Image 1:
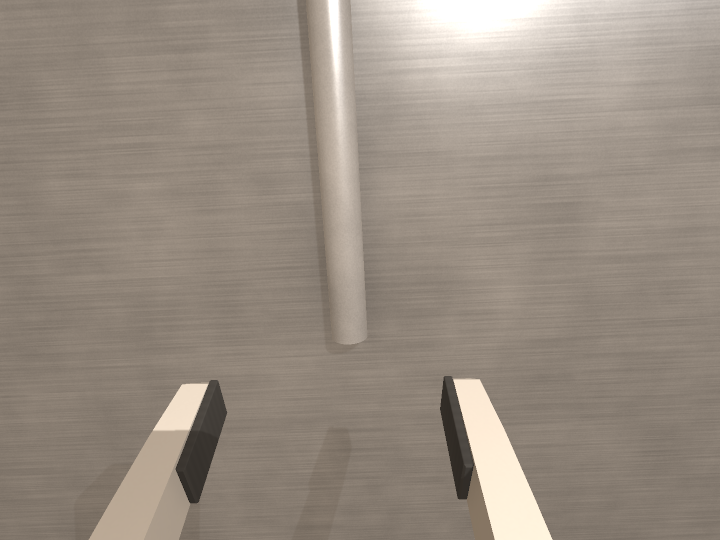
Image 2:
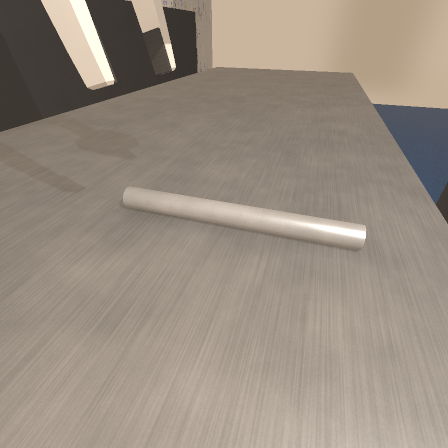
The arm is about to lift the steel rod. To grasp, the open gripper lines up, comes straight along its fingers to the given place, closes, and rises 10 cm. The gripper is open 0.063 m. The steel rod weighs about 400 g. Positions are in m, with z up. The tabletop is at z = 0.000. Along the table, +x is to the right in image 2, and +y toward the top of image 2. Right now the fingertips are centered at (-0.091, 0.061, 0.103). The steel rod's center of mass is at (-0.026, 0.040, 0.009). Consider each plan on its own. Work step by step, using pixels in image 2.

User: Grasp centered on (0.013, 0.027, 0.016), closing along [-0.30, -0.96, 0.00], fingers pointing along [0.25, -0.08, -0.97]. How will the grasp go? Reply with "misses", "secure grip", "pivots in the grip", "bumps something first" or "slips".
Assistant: Open fingertips: (280, 242) and (290, 197)
Their height above the table: 0.016 m
Way in: clear.
The fingers overlap it by 0.004 m from their tips.
They meet a corner or a slope.
That's too steep for friction to hold.
Answer: slips

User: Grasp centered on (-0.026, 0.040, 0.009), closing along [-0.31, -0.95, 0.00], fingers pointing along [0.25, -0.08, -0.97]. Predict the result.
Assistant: Open fingertips: (221, 238) and (243, 197)
Their height above the table: 0.009 m
Way in: clear.
The fingers overlap it by 0.012 m from their tips.
Width at the pads: 0.018 m
Once gripped, the pads press on it head-on.
Weight: about 400 g
Center of mass: (233, 215)
The pads can hold that.
Answer: It's held firmly, and lifts cleanly.

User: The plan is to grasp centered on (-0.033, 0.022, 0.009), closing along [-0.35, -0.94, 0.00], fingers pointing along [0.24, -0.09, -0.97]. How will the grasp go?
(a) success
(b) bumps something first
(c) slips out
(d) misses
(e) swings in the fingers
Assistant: Open fingertips: (208, 253) and (237, 207)
Their height above the table: 0.009 m
Way in: clear.
The fingers overlap it by 0.011 m from their tips.
Width at the pads: 0.017 m
Once gripped, the pads press on it head-on.
Weight: about 400 g
Center of mass: (233, 215)
The pads can hold that.
Answer: a

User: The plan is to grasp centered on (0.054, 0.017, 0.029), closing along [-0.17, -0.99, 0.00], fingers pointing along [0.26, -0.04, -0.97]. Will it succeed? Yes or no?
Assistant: Open fingertips: (360, 236) and (341, 188)
Their height above the table: 0.029 m
Way in: clear.
Between the pads: nothing. They close 0.009 m short of it.
Answer: No

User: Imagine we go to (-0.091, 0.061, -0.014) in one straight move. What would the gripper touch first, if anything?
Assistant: Path of the gripper's tip: (139, 78) to (161, 223)
Height above the table: 0.103 m to -0.014 m
After 0.103 m, a finger hits the table at (131, 229).
Answer: The table
